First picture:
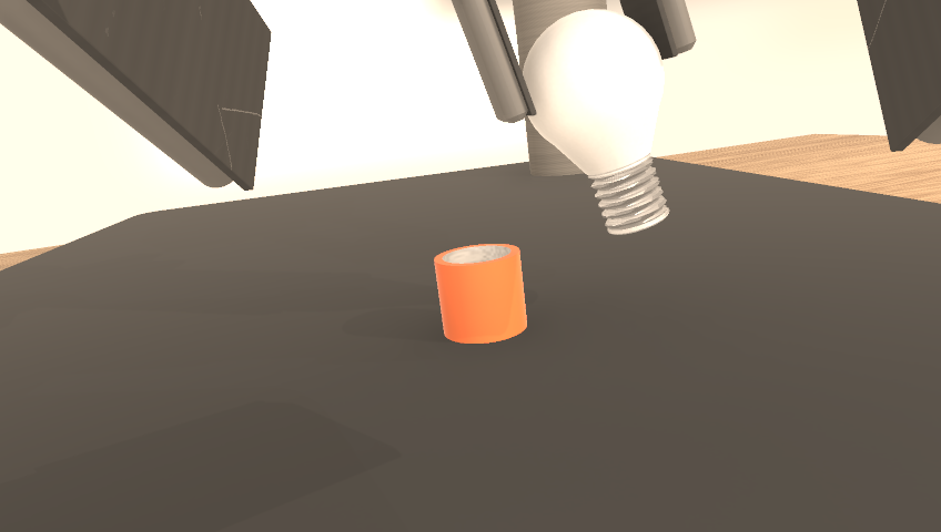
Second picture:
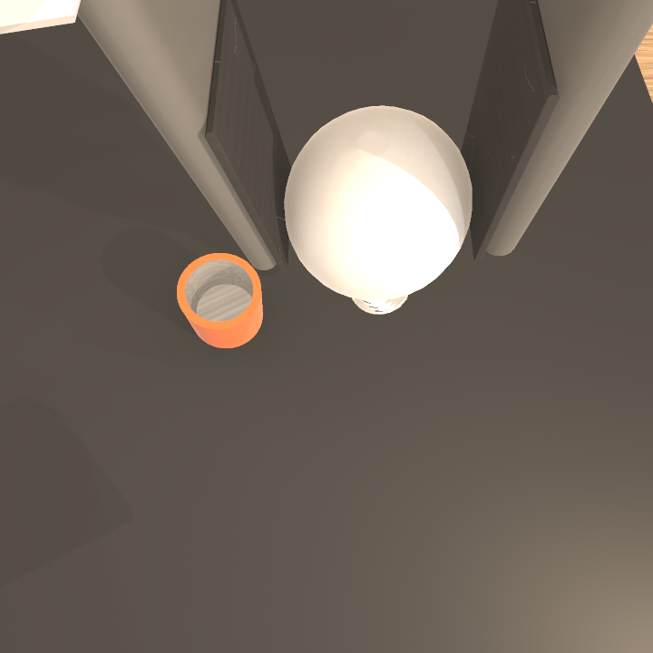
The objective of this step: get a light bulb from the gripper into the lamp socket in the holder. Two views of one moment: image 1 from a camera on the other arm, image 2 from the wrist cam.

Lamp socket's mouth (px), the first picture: (476, 254)
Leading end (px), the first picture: (638, 222)
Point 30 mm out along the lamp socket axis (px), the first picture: (459, 109)
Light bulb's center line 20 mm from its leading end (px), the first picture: (608, 135)
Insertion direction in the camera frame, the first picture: [0.12, 0.96, 0.25]
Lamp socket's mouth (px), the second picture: (219, 290)
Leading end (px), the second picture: (378, 287)
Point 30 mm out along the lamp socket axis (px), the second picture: (195, 214)
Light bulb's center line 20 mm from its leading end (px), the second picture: (377, 244)
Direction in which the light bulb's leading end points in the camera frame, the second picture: [0.14, 0.30, 0.94]
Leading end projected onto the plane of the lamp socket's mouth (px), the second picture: (377, 290)
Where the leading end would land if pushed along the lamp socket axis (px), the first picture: (639, 230)
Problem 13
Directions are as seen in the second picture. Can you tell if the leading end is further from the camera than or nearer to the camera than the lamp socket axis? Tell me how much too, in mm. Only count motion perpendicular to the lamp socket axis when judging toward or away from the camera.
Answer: 7 mm further
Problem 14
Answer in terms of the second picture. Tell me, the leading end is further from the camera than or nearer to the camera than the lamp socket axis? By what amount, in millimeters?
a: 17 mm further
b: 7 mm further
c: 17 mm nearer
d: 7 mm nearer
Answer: b
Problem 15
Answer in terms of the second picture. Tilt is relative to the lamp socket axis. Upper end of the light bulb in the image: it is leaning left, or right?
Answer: left
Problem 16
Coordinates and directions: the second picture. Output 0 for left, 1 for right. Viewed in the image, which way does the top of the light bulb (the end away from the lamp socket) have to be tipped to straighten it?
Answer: 1
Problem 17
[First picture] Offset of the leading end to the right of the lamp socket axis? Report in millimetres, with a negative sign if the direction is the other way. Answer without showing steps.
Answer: 35
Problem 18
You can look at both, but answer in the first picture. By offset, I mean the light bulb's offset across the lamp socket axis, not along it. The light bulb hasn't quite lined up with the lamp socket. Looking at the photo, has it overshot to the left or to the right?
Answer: It has overshot to the right.
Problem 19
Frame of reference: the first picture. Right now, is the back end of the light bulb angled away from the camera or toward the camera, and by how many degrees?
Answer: Toward the camera, 2 degrees
